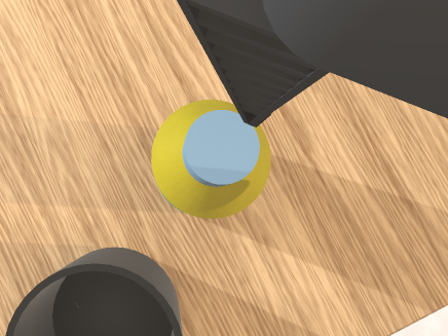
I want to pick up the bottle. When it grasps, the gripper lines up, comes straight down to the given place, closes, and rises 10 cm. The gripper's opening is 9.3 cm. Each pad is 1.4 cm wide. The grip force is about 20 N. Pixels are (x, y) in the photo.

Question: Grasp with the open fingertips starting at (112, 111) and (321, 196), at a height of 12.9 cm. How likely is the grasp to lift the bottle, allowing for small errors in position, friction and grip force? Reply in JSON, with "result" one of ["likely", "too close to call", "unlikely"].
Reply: {"result": "likely"}
